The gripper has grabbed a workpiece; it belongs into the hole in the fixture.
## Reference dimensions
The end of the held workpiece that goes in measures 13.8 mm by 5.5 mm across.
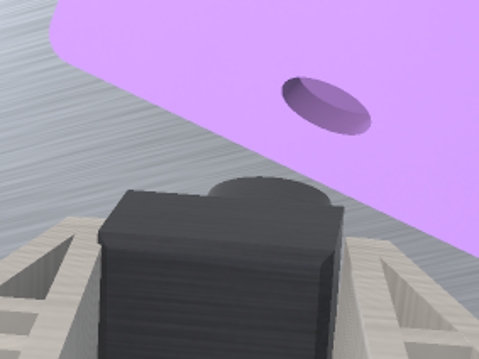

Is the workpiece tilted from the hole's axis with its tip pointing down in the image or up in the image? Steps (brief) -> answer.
Tip at (269, 200)
30 mm back along its center line: (232, 293)
If it were straight, that would be at (213, 283)
The difference has a component of 9.4 px down in the image
At about 10.34 px/mm, that's 9.4 / 10.34 = 0.9 mm
Its back end leans asin(0.9 / 30) = 2° that way, so its tip points up in the image
So: up
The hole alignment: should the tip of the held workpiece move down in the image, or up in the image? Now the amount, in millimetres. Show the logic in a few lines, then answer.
Tip at (269, 200), hole at (326, 106)
Gap along the axis ≈ 73.8 mm
Pushed straight in, it lands at (348, 82)
Its miss has a component of 24.7 px up in the image
Scale that way ≈ 6.29 px/mm
Offset = 24.7 / 6.29 = 3.9 mm
So: down, 3.9 mm
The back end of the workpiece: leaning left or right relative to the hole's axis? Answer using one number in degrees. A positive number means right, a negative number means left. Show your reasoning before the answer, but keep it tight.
Tip at (269, 200)
30 mm back along its center line: (232, 293)
If it were straight, that would be at (213, 283)
The difference has a component of 19.0 px right
At about 10.7 px/mm, that's 19.0 / 10.7 = 1.8 mm
Its back end leans asin(1.8 / 30) = 3° that way, so its tip points left
So: 3
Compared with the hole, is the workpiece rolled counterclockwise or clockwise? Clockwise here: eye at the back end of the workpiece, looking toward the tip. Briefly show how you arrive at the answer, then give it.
Across its tip, its midline runs from (209, 196) to (329, 205)
Matched to the hole, that would run from (214, 175) to (324, 225)
So it's rolled about 21° counterclockwise
So: counterclockwise
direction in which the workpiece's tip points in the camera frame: [0.17, -0.37, 0.91]
